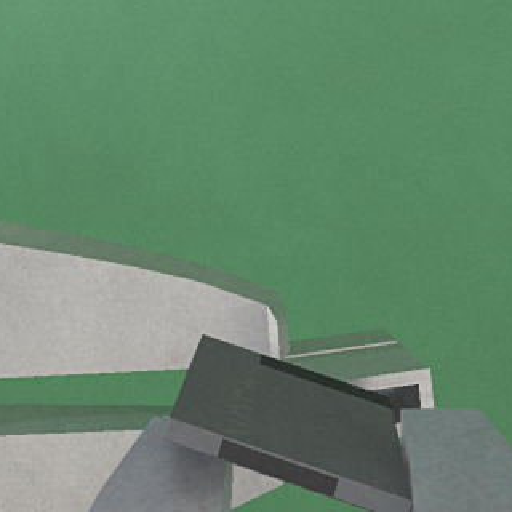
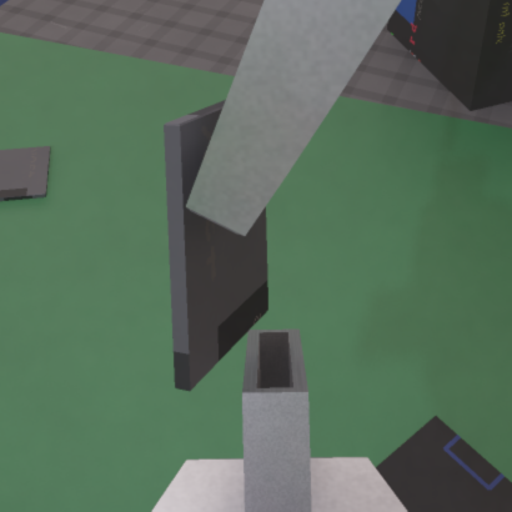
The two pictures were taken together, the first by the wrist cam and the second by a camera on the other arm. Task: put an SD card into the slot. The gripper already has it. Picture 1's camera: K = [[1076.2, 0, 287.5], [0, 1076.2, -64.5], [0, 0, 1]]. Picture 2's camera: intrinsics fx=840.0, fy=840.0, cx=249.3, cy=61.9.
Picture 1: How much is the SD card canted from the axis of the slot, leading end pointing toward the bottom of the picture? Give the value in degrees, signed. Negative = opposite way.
-0.9
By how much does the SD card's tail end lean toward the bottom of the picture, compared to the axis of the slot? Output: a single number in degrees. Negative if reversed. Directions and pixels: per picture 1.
0.9
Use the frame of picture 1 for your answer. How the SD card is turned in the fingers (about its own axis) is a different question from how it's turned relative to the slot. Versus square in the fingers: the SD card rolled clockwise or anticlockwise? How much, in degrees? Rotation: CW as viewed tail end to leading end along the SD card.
19.5° clockwise
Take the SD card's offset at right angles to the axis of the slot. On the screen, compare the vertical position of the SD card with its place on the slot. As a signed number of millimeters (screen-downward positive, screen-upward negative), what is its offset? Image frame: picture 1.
-6 mm
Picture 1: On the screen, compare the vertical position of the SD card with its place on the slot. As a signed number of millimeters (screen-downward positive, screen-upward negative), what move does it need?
+6 mm
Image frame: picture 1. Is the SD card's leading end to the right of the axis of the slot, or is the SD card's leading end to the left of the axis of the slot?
Left
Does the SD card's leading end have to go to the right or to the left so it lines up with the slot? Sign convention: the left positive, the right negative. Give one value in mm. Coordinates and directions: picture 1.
-4
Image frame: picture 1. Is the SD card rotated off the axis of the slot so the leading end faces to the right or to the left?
Right
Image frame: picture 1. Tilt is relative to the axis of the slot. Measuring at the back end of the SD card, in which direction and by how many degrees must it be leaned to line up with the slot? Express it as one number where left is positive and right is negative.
-11.3°
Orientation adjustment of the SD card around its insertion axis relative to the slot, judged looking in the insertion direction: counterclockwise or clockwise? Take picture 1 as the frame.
counterclockwise
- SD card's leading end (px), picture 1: (292, 373)
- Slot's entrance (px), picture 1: (319, 416)
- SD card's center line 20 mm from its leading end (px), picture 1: (289, 428)
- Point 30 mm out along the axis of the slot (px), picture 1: (382, 510)
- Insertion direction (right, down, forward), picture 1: [-0.18, 0.13, 0.98]
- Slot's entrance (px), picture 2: (274, 356)
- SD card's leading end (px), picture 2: (226, 346)
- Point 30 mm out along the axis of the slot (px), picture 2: (269, 132)
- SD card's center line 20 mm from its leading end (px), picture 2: (221, 197)
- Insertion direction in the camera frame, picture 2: [0.02, 1.00, -0.07]
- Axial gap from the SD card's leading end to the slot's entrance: 2 mm
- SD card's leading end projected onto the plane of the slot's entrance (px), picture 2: (226, 364)
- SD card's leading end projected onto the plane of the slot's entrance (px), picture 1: (289, 368)
